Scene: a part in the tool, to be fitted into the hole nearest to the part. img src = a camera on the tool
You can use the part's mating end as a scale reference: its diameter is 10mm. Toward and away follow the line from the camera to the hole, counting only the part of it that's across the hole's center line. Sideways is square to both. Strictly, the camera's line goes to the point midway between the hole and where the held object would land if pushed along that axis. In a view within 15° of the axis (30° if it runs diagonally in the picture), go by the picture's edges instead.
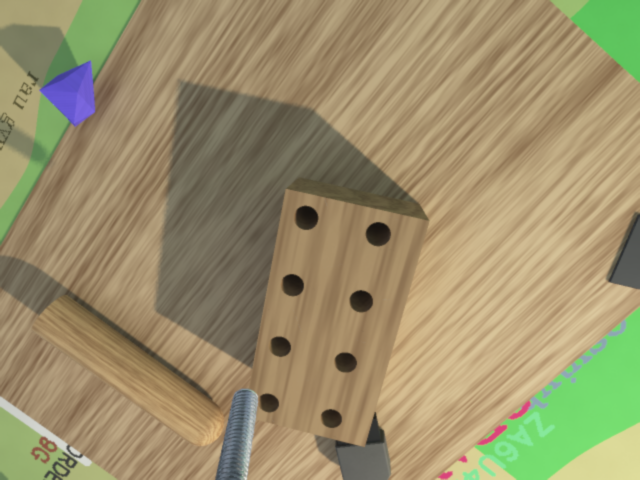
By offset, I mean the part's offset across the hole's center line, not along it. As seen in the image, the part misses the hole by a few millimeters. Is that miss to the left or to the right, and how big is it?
To the left, 5.1 mm

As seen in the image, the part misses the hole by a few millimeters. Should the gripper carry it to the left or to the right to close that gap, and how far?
To the right, 5.1 mm

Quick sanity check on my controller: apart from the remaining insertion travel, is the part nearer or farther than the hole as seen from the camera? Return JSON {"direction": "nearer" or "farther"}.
{"direction": "farther"}

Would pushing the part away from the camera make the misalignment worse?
Yes

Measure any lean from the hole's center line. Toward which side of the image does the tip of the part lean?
Left

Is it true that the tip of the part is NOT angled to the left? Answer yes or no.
no

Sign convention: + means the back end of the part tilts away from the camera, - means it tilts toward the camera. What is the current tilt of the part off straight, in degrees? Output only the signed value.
+3.7

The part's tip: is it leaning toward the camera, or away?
toward

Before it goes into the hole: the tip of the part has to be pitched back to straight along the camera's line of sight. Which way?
Away from the lens
